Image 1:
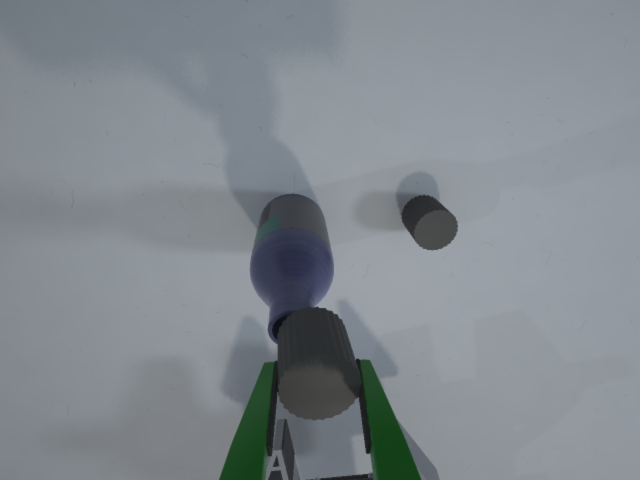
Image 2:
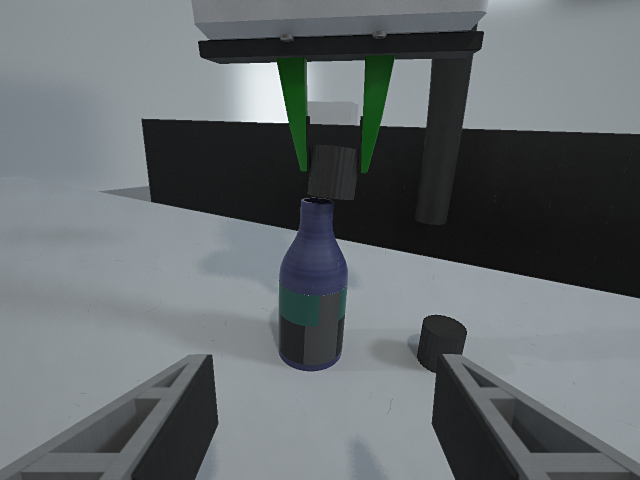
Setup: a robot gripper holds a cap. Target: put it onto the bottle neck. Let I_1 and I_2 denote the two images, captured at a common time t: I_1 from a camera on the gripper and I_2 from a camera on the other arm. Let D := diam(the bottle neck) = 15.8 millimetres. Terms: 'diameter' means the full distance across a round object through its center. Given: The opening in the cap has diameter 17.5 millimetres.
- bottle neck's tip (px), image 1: x=292, y=330
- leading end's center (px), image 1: x=312, y=336
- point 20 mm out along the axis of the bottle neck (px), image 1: x=291, y=379
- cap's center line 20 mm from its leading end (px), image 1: x=319, y=382
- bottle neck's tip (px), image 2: x=317, y=200
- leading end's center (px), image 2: x=330, y=196
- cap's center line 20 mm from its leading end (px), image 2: x=335, y=153
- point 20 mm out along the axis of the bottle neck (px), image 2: x=319, y=157
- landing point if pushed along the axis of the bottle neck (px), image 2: x=330, y=201
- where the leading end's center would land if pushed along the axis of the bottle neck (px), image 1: x=311, y=331
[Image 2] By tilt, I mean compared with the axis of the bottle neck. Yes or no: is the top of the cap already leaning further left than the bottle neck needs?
no
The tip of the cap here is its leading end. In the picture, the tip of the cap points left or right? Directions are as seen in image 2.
left
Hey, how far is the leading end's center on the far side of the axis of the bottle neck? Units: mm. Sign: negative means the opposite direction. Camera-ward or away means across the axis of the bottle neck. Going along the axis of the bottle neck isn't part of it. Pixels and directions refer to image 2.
-1.6
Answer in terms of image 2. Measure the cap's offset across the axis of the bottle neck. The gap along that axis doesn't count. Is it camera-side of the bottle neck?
Yes.
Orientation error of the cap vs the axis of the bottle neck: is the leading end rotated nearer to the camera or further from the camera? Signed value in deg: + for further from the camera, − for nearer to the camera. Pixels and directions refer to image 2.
-5
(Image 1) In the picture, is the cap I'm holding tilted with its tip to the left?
Yes
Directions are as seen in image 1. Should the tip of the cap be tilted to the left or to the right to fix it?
The tip should be tilted to the right.
